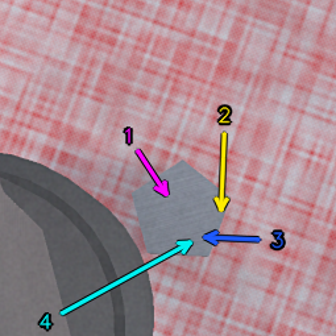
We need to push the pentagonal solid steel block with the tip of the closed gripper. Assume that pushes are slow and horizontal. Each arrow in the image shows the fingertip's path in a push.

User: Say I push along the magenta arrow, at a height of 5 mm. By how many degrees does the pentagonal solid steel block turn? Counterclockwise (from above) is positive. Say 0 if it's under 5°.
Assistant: 0
